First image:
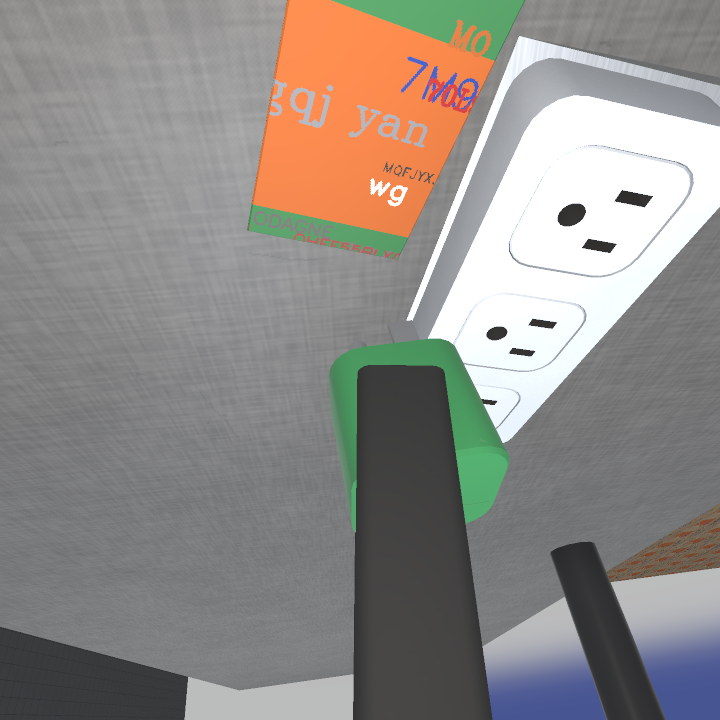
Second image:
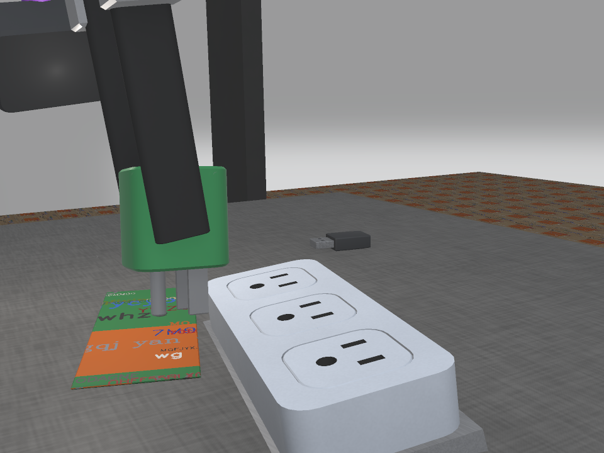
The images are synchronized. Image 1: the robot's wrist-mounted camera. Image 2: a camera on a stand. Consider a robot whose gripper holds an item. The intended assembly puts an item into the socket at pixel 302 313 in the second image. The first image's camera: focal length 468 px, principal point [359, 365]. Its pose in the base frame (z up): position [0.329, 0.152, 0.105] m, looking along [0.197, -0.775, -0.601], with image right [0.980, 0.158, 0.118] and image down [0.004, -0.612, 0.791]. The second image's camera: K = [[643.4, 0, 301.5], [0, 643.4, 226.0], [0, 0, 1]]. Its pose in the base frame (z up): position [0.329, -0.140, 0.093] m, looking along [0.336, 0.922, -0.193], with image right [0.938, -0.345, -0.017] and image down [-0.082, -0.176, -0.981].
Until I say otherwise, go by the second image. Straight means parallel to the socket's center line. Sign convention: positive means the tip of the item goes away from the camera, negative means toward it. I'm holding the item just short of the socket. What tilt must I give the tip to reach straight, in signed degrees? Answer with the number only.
10
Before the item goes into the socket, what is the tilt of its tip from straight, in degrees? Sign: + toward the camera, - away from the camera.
+10°
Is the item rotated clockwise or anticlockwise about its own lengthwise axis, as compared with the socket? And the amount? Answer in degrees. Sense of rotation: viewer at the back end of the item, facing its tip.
Anticlockwise, 10°
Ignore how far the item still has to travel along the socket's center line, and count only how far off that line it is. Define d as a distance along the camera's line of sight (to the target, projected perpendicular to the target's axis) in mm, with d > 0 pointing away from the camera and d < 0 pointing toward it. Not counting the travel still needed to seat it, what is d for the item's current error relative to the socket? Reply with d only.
-7
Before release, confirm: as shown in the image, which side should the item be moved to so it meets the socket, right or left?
Right
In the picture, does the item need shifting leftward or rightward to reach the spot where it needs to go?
It needs shifting rightward.
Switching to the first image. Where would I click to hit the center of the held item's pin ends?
[378, 343]
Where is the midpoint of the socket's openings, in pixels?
[515, 336]
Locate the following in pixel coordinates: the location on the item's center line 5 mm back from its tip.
[383, 356]
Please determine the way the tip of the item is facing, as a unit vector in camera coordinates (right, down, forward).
[-0.18, -0.69, 0.70]
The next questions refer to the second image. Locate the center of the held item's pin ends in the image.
[177, 313]
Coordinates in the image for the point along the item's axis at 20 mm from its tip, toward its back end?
[174, 251]
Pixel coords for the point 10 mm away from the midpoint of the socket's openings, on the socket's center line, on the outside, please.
[298, 285]
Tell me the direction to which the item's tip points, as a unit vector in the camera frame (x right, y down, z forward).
[0.03, 1.00, 0.04]
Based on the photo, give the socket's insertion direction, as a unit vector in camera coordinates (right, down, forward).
[0.13, 0.96, 0.23]
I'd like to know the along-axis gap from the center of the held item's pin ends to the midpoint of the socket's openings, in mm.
10 mm
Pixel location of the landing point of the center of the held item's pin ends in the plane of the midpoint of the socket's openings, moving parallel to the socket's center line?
[182, 342]
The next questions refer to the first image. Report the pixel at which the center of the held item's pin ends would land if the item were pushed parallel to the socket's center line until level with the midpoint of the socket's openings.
[378, 315]
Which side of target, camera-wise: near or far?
Near.
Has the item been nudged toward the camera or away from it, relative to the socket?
Toward it
